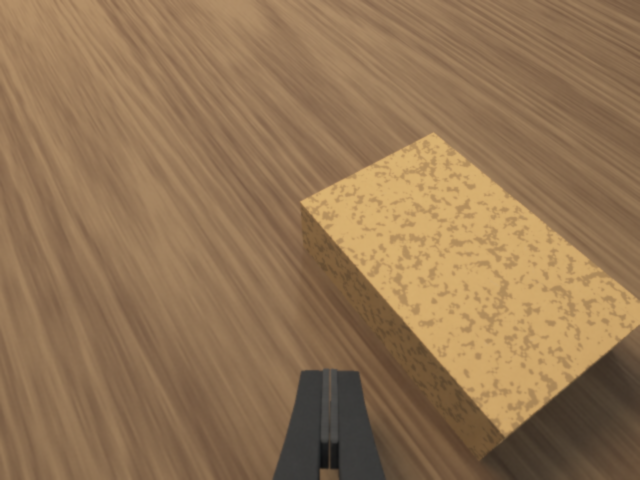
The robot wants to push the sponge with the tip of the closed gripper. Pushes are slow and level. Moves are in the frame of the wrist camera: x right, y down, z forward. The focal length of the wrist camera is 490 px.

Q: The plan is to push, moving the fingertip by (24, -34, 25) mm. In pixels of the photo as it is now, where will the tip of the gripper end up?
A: (399, 255)

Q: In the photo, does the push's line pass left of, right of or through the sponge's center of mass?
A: Left of it

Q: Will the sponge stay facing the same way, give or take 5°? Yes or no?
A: No

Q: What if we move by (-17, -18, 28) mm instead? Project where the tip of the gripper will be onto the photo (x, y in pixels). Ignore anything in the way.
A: (278, 302)

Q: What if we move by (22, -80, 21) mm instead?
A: (394, 115)
